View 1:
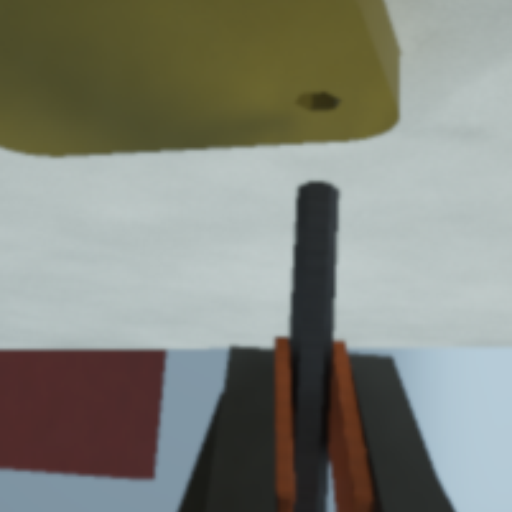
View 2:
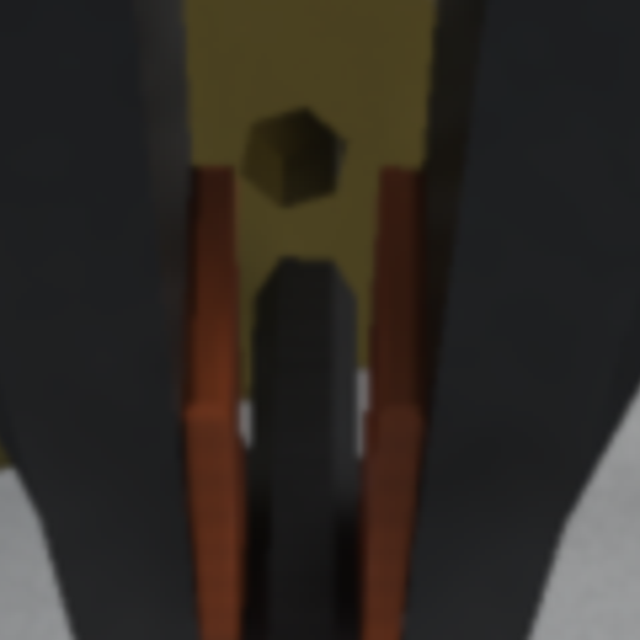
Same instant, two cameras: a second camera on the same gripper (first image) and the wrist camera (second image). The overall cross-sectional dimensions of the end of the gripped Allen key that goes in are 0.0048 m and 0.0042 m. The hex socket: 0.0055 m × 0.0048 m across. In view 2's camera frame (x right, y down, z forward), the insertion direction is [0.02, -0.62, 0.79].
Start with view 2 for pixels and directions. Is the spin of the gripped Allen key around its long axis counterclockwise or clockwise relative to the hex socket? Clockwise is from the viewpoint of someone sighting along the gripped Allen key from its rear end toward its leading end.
Clockwise
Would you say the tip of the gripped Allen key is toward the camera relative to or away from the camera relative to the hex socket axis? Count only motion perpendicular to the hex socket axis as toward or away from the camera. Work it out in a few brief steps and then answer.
View 2: leading end at [305, 295], hex socket at [293, 158]
View 1: leading end at [318, 186], hex socket at [317, 101]
Let g be the gap along the axis, d the offset away from view 2's camera, and s the offset to the right in view 2
s ≈ 0.7 mm
In view 2 it looks 6.1 mm out along the axis: 0.43 g + 0.9 d - 0.01 s = 6.1
In view 1 it looks 9.3 mm out along the axis: 0.91 g + 0.42 d + 0.03 s = 9.3
Solving: g = 9.1 mm, d = 2.5 mm
=> Away
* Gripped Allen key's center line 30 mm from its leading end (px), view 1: [305, 466]
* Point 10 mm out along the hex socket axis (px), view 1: [313, 186]
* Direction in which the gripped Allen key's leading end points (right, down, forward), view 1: [0.06, -0.95, 0.30]
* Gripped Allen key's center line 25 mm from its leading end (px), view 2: [300, 598]
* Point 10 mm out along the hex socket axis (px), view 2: [291, 255]
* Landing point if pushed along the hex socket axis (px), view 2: [306, 206]
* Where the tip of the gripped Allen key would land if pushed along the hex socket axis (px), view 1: [321, 111]
